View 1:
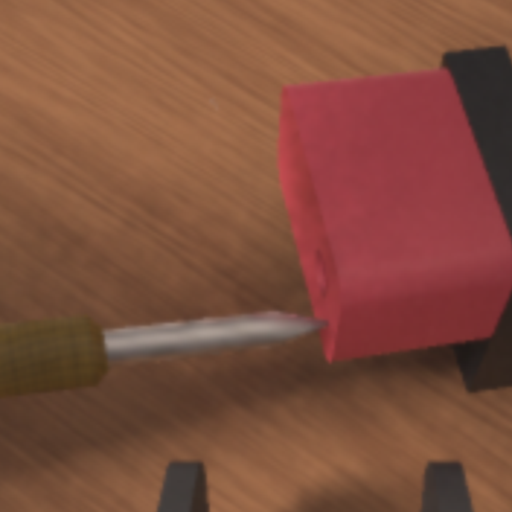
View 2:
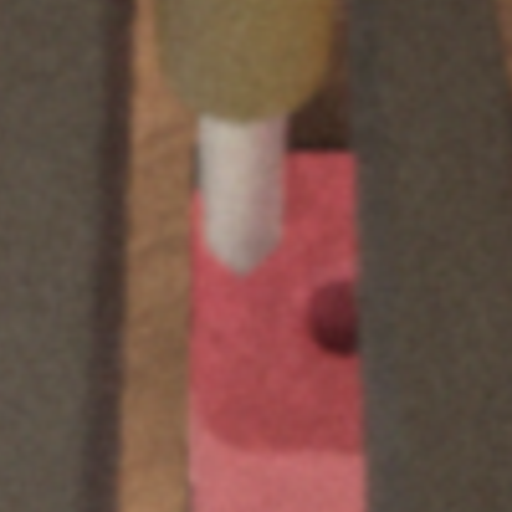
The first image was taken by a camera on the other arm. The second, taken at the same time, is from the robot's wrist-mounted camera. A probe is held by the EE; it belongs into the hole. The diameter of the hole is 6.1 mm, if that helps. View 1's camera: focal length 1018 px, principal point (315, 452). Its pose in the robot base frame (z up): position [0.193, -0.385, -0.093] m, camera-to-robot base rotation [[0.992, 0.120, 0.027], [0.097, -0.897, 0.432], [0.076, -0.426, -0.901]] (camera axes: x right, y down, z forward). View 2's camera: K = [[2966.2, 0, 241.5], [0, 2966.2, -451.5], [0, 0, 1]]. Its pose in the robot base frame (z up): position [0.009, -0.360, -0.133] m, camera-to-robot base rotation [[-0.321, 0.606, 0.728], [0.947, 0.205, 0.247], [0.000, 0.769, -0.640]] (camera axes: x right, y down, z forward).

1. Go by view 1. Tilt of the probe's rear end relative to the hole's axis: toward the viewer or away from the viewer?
toward
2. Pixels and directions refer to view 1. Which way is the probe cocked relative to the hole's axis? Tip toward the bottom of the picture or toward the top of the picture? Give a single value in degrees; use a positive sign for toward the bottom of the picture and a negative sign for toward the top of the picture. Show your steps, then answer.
Tip at (328, 323)
30 mm back along its center line: (140, 344)
If it were straight, that would be at (140, 351)
The difference has a component of 6.3 px toward the top of the picture
At about 6.54 px/mm, that's 6.3 / 6.54 = 1.0 mm
Its rear end leans asin(1.0 / 30) = 2° that way, so its tip points toward the bottom of the picture
Final answer: 2
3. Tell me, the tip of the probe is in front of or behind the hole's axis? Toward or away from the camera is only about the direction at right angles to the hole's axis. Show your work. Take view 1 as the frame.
View 1: tip at (328, 323), hole at (321, 273)
View 2: tip at (242, 271), hole at (345, 312)
Let g be the gap along the axis, d the offset away from view 1's camera, and s the offset downward in view 1
s ≈ 7.9 mm
In view 1 it looks -0.1 mm out along the axis: 0.98 g + 0.19 d = -0.1
In view 2 it looks 2.1 mm out along the axis: 0.43 g + 0.81 d + 0.41 s = 2.1
Solving: g = 0.2 mm, d = -1.5 mm
Final answer: in front
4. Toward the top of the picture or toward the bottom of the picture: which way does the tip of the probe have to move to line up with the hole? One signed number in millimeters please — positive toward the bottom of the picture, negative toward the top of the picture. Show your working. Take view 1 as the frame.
Tip at (328, 323), hole at (321, 273)
Gap along the axis ≈ 0.2 mm
Pushed straight in, it lands at (329, 323)
Its miss has a component of 50.1 px toward the bottom of the picture
Scale that way ≈ 6.32 px/mm
Offset = 50.1 / 6.32 = 7.9 mm
Final answer: -7.9
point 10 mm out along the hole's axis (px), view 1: (259, 282)
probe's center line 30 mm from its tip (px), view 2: (242, 94)
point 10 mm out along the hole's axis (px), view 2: (351, 248)
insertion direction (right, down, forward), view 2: [-0.01, 0.64, 0.77]
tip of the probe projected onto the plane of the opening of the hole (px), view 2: (242, 272)
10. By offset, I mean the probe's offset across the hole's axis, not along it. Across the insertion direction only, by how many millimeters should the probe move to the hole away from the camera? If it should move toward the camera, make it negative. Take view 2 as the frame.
-2.6 mm
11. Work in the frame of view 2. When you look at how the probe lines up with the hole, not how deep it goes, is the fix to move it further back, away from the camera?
No
